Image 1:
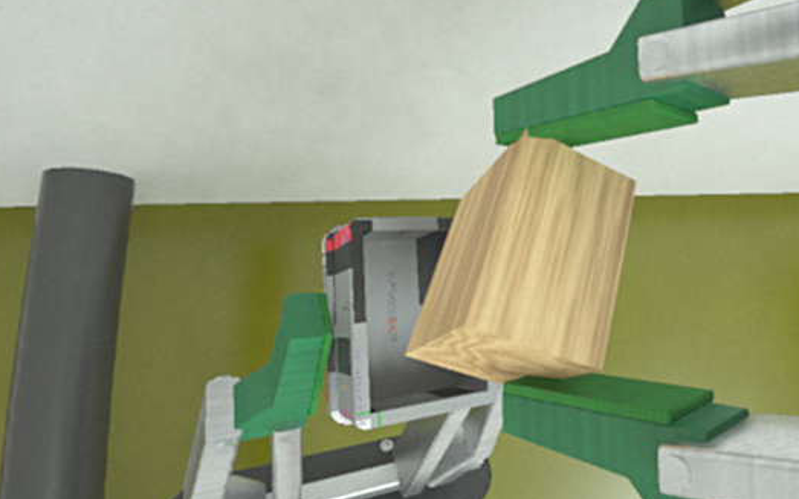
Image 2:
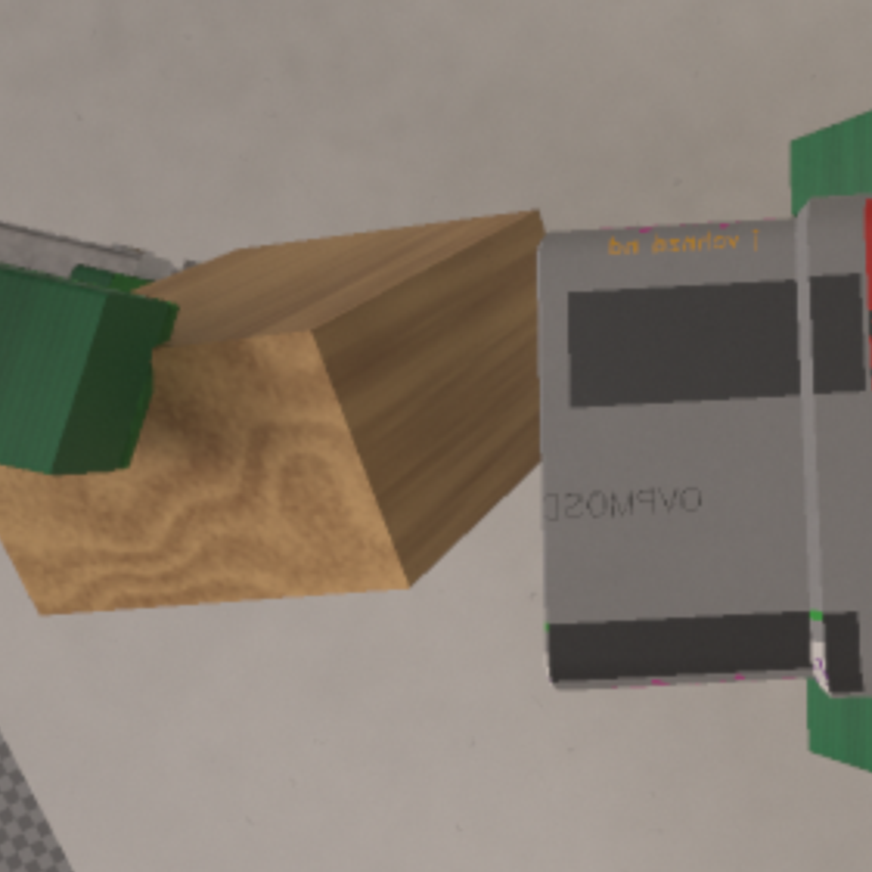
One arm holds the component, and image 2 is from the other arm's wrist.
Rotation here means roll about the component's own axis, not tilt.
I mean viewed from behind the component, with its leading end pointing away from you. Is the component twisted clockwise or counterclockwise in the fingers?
Clockwise
